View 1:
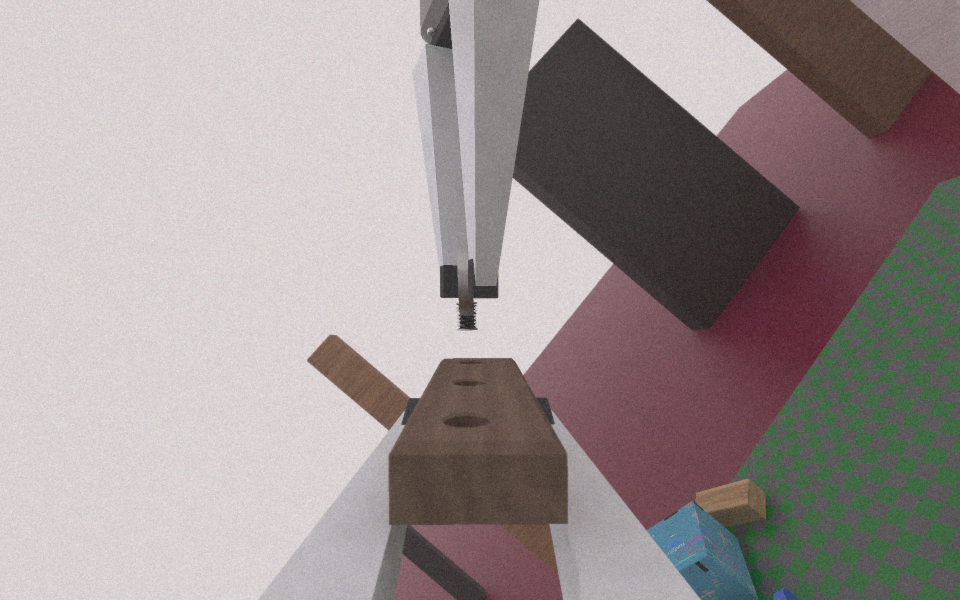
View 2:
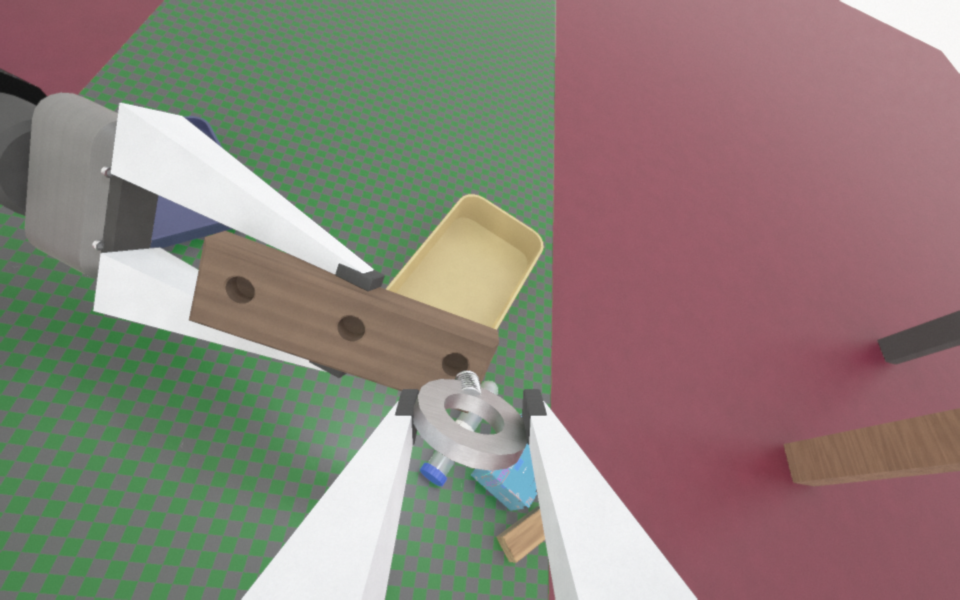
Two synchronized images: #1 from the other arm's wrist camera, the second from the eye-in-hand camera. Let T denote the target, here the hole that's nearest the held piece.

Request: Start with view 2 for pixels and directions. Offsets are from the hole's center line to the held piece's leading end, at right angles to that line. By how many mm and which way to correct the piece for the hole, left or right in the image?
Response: 5 mm left
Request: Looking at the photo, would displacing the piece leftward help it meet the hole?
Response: Yes
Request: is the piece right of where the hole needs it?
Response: yes
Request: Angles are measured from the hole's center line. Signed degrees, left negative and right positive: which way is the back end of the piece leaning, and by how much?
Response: +4°
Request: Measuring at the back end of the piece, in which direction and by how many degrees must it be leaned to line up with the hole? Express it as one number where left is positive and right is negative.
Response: +4°
